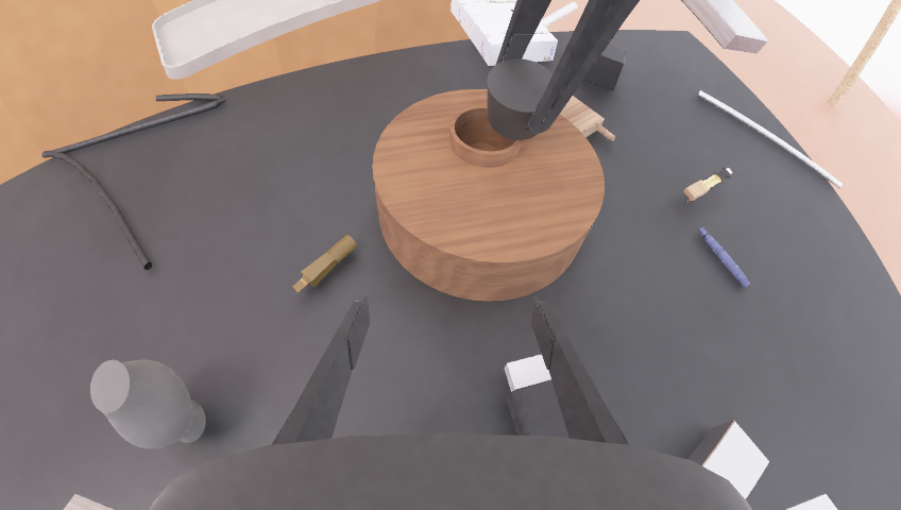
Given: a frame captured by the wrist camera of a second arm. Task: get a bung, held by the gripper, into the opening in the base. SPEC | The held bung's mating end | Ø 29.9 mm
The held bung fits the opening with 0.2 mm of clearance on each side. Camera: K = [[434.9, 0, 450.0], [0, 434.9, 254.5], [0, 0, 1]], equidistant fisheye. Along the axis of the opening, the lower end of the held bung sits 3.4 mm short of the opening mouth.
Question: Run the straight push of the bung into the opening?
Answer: Not yet. Tilt the bung's upper end 12 degrees away from the camera, pivoting on its lower end. Shift the bung 12.7 mm left and 8.6 mm towards the camera. Then push it straight in.
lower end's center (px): [516, 116]
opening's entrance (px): [486, 128]
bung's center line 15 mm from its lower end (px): [520, 97]
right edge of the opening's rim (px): [518, 134]
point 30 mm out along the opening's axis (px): [494, 77]
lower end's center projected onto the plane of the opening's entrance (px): [515, 122]
